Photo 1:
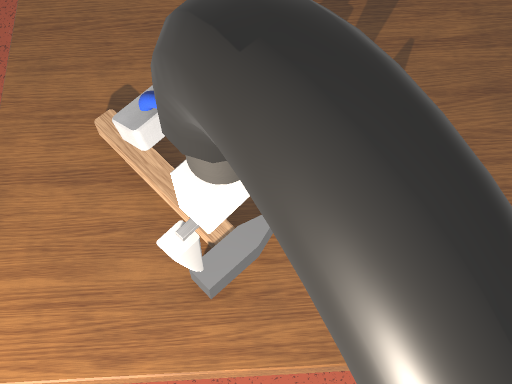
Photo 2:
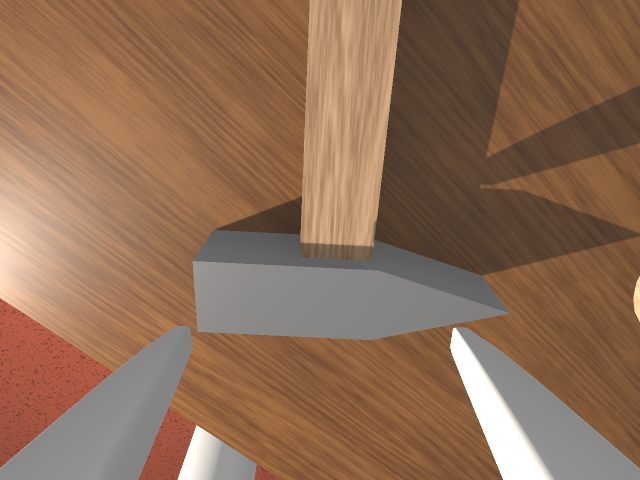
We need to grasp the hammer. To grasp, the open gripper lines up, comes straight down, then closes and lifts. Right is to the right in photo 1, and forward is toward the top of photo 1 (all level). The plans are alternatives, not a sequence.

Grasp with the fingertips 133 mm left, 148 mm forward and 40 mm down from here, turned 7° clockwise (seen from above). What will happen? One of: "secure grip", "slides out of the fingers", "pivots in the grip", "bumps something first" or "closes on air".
pivots in the grip

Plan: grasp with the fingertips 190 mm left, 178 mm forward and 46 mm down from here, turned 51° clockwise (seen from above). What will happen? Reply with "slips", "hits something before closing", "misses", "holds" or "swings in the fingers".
hits something before closing

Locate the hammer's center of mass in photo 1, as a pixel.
(226, 245)

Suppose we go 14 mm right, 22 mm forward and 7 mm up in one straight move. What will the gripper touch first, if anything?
Nothing

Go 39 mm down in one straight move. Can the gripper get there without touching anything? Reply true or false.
false
